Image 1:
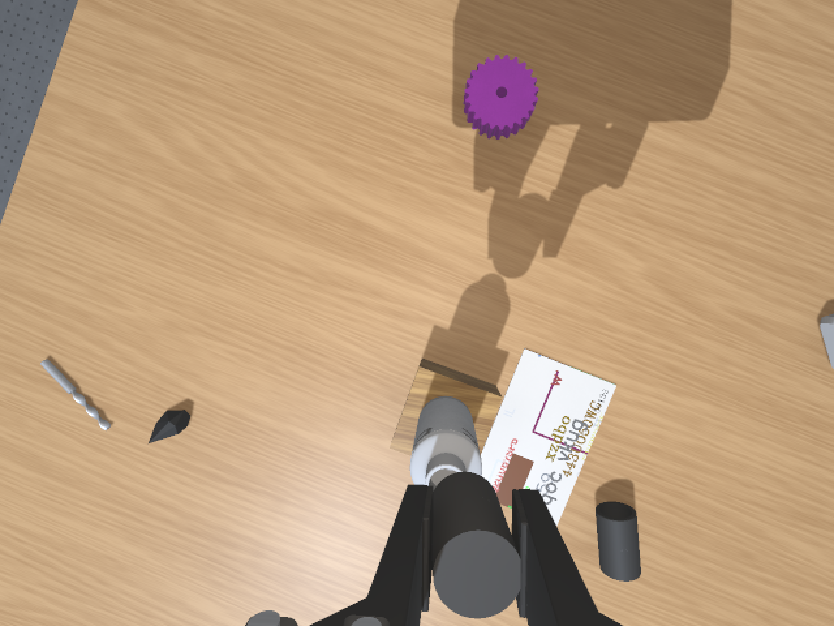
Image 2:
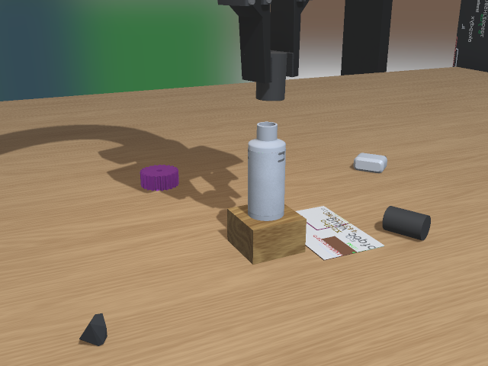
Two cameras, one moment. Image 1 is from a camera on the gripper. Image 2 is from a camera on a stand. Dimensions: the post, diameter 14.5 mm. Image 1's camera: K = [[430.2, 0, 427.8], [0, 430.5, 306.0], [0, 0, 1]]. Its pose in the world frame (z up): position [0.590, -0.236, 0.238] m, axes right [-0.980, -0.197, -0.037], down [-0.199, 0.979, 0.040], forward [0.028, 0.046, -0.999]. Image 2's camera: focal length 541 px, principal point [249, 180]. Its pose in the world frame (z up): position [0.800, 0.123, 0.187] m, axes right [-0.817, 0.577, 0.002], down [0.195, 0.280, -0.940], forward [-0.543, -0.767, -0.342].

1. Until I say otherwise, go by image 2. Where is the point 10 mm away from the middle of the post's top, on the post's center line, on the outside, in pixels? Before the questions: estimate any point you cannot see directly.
[267, 110]
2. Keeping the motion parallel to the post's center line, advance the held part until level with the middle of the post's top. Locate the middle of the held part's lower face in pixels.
[269, 122]
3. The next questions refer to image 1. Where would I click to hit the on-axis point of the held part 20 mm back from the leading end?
[471, 544]
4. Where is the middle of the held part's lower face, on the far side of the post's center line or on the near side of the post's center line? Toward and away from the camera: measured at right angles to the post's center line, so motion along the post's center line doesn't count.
Near side
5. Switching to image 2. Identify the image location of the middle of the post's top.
[267, 124]
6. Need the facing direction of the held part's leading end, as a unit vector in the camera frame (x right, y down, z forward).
[-0.03, 0.95, 0.30]
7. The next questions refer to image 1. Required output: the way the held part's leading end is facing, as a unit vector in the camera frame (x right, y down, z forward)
[-0.02, -0.03, 1.00]
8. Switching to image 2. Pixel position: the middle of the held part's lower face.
[270, 98]
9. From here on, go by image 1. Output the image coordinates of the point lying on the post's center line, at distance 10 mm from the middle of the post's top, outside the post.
[446, 500]
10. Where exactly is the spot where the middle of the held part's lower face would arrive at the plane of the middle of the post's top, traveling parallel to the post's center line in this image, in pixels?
[461, 479]
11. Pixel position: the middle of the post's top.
[446, 485]
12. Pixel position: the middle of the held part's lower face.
[464, 504]
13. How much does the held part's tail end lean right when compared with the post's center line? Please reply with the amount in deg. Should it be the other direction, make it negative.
3
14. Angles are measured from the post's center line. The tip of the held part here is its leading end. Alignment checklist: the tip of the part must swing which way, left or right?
right
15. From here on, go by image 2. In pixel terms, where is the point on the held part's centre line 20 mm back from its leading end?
[271, 69]
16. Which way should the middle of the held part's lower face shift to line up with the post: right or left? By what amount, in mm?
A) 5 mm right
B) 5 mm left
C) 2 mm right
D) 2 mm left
D
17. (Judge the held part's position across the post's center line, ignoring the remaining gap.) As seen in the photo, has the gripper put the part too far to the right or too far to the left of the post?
It has put it too far to the right.
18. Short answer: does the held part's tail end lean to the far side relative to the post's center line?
Yes
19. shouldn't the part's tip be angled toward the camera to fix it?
no
